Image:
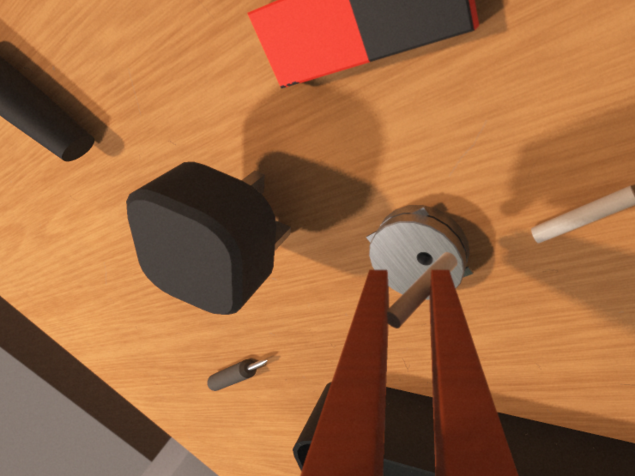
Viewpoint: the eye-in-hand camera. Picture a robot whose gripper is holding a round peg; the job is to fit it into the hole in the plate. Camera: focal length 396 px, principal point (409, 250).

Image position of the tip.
(449, 259)
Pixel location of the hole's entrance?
(424, 258)
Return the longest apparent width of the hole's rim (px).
17
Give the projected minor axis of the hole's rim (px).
13
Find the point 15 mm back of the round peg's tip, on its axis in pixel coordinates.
(422, 288)
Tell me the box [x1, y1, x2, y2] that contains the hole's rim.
[416, 251, 433, 265]
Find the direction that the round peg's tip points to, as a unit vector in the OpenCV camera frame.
[0.57, -0.51, 0.64]
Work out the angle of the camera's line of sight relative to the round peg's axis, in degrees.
47
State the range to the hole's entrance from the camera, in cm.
13.1 cm
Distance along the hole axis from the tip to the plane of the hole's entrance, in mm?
7.4 mm
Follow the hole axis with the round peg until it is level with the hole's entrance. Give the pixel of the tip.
(454, 245)
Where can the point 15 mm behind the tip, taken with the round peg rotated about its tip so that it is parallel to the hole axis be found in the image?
(438, 293)
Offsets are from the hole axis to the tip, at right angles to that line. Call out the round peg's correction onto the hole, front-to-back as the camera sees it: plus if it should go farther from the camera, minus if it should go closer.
+9.5 mm
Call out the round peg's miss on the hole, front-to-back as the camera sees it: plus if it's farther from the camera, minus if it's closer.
-9.5 mm
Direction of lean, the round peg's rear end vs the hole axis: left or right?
left
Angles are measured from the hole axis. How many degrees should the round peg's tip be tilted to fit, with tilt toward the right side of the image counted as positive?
-18°
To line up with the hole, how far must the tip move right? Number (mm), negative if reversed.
-7.4
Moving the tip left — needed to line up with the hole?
yes
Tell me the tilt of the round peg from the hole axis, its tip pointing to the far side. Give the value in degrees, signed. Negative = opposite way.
-5
